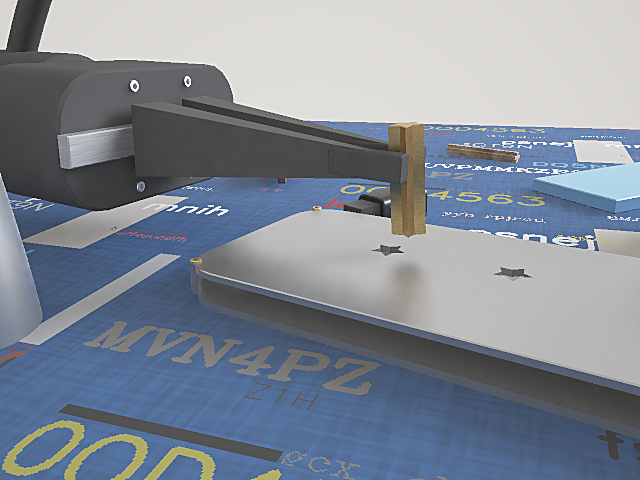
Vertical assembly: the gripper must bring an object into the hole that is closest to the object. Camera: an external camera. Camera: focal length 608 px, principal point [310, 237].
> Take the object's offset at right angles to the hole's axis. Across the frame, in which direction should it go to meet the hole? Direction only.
left
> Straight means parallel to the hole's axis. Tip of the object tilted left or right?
Right
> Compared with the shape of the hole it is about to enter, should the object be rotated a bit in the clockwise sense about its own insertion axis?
Yes
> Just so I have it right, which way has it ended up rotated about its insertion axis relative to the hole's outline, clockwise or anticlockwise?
Anticlockwise
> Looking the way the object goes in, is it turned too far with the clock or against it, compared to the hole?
Against it
